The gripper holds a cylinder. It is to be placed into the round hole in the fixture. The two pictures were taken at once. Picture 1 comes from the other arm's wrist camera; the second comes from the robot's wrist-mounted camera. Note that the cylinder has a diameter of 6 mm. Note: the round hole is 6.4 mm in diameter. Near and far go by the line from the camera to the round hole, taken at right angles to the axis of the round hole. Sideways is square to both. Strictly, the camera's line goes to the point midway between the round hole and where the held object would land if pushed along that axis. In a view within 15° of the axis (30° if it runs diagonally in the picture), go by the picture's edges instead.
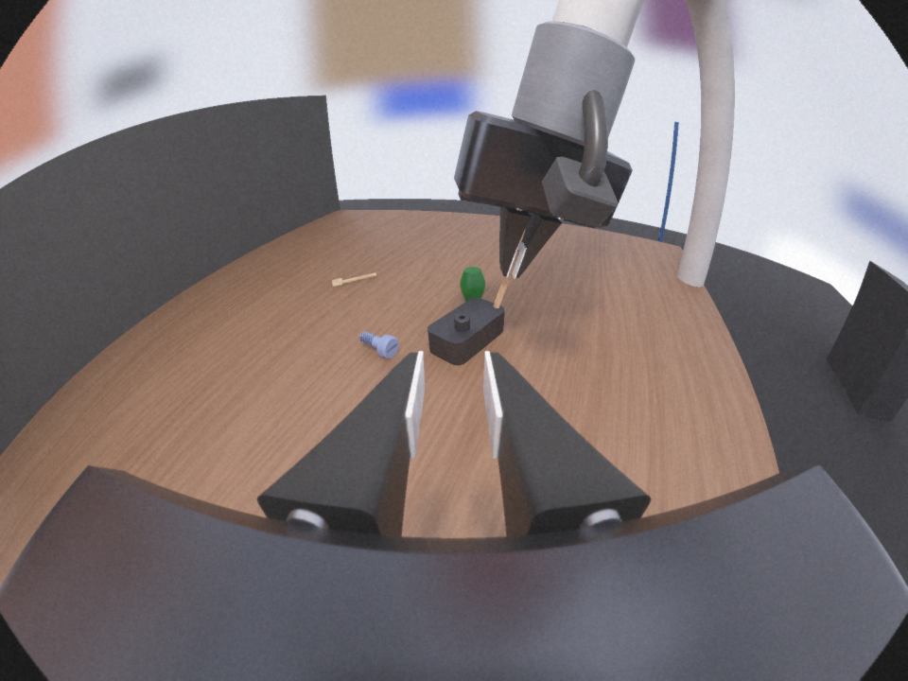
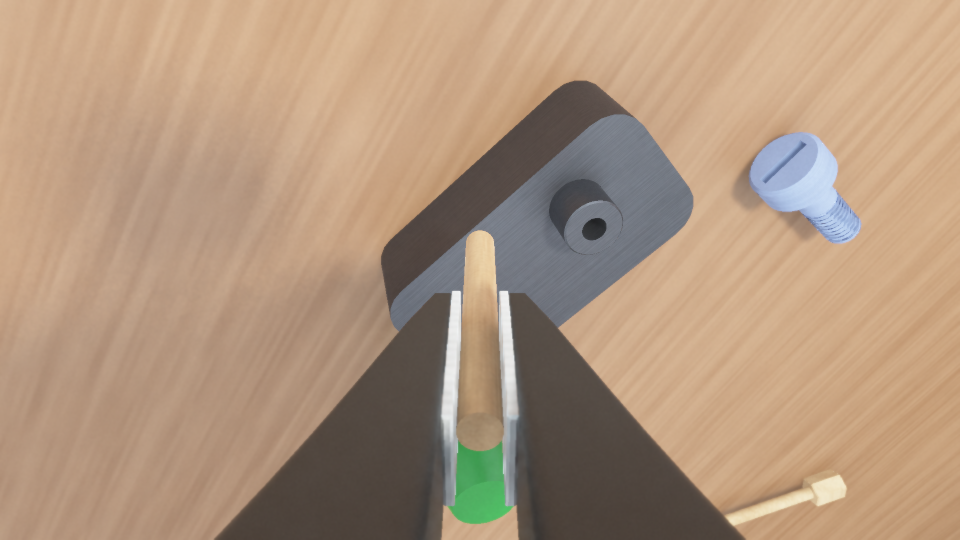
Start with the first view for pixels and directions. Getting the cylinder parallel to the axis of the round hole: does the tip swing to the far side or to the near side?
Near side
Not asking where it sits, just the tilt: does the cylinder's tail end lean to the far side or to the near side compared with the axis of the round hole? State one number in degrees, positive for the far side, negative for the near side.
-7
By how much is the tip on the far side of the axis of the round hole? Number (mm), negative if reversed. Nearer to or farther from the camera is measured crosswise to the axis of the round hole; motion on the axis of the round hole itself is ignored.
-0.7
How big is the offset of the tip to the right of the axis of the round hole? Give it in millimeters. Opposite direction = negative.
32.5
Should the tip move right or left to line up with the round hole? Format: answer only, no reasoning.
Left
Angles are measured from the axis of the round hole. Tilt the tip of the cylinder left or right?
Right
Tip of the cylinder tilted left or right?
Left
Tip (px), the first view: (496, 306)
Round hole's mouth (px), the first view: (462, 317)
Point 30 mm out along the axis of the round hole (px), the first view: (461, 289)
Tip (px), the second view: (480, 243)
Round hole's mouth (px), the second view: (594, 229)
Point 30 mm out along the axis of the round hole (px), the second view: (647, 302)
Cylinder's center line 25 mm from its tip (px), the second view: (480, 297)
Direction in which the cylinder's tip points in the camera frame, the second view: [0.00, -0.42, 0.91]
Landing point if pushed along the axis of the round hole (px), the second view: (467, 215)
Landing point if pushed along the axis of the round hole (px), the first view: (496, 317)
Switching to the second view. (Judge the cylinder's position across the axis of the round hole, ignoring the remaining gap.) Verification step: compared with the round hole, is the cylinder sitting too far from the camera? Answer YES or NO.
NO
